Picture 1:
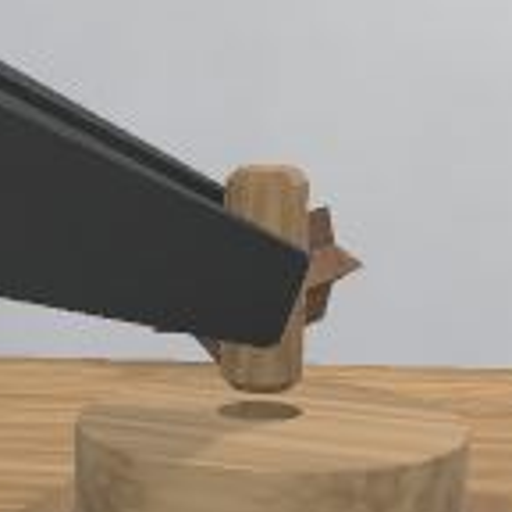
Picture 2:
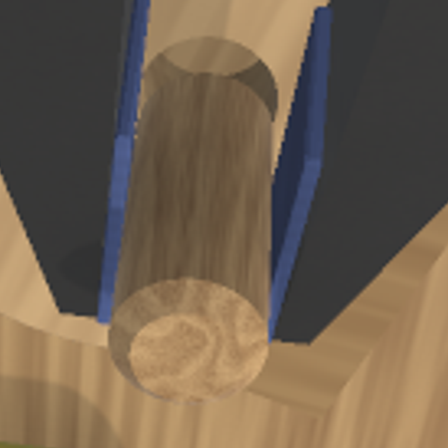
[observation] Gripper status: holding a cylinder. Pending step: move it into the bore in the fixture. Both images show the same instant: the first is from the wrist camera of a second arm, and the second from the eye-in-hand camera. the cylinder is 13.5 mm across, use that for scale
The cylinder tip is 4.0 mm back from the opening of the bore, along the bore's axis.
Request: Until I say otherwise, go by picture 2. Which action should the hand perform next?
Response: It's lined up and straight, so push it straight in.
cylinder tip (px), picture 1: (261, 387)
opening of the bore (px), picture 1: (259, 411)
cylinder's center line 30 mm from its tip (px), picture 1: (266, 207)
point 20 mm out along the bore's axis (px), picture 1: (263, 292)
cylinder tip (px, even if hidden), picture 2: (205, 123)
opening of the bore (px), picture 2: (207, 101)
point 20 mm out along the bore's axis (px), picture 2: (198, 216)
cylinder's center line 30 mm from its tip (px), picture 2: (190, 311)
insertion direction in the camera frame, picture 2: [0.10, -0.69, 0.71]
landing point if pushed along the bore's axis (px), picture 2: (207, 102)
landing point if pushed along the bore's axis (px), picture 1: (260, 411)
